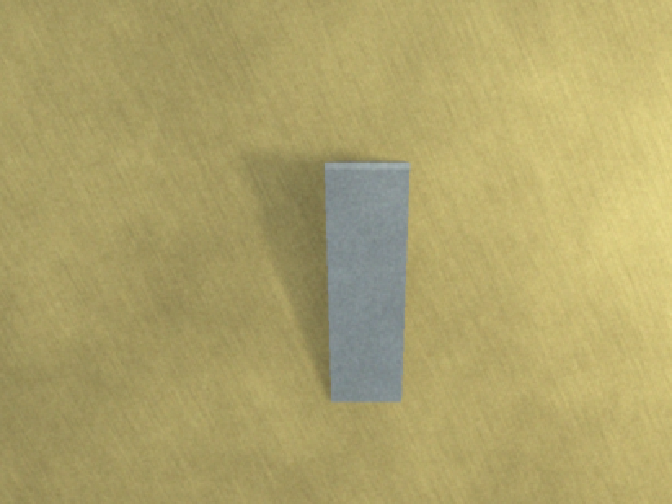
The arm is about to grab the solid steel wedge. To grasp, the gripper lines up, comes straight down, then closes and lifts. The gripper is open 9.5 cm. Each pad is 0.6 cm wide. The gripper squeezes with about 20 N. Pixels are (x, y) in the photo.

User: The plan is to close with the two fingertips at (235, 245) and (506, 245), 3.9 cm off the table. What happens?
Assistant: The fingers miss it, and close on air.
